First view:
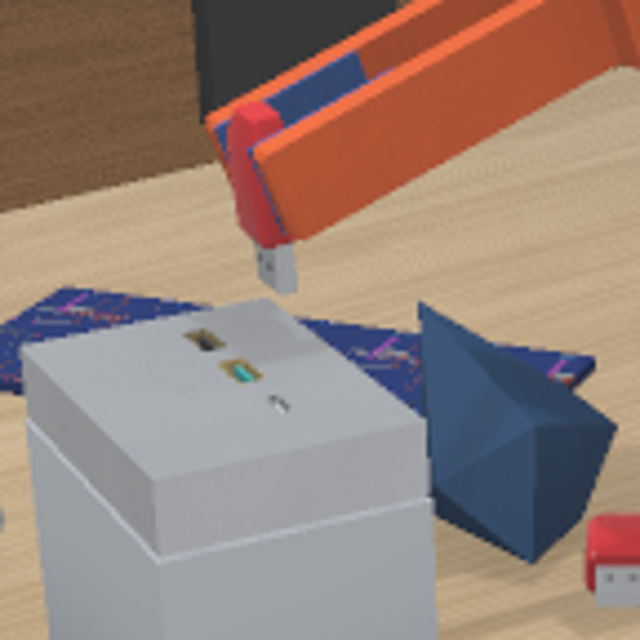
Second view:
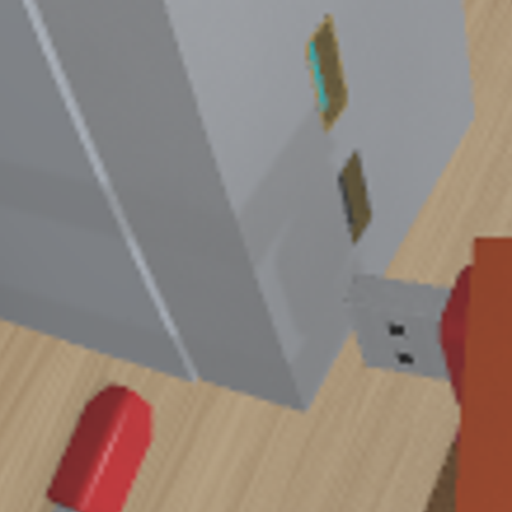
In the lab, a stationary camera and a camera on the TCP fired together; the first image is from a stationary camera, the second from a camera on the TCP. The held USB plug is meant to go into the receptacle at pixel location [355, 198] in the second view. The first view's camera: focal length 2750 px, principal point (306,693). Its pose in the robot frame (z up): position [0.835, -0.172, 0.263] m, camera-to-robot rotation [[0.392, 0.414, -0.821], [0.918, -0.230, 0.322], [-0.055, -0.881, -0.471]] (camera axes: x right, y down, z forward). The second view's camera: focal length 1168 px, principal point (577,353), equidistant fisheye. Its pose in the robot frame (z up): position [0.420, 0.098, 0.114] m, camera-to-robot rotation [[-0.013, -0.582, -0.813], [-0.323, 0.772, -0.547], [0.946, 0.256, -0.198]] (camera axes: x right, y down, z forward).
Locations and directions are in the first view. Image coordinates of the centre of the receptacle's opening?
(205,340)
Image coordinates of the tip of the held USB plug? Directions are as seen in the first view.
(278,284)
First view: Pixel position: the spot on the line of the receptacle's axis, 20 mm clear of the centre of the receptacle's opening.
(198,250)
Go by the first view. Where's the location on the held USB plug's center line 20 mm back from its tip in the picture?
(267,197)
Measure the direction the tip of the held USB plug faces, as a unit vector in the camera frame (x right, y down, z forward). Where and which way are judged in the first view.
[0.11, 0.84, 0.53]
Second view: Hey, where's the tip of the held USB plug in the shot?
(360,320)
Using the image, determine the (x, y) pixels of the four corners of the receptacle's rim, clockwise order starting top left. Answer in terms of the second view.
(356,148), (371,217), (354,246), (337,177)
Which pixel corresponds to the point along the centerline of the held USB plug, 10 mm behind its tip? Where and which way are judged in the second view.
(443,334)
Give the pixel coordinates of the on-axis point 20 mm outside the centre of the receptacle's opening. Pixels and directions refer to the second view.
(504,234)
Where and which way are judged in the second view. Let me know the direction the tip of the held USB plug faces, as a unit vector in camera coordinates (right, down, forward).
[-0.97, -0.16, 0.19]
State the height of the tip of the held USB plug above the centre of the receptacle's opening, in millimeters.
9
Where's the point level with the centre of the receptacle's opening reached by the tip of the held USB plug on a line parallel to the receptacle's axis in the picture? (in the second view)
(291,301)
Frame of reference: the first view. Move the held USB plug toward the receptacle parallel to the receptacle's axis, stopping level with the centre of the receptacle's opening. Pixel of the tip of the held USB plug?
(281,325)
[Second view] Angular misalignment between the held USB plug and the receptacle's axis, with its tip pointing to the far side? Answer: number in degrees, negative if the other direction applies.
-1
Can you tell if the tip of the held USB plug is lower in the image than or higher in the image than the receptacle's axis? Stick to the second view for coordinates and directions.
lower
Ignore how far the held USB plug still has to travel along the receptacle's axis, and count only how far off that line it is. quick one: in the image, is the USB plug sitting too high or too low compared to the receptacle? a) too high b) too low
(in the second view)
b
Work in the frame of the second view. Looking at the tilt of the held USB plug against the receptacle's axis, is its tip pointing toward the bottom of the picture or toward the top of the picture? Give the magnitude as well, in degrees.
6° down
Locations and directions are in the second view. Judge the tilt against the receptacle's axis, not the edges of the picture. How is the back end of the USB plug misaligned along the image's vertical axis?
Tilted up
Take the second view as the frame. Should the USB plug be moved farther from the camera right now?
Yes
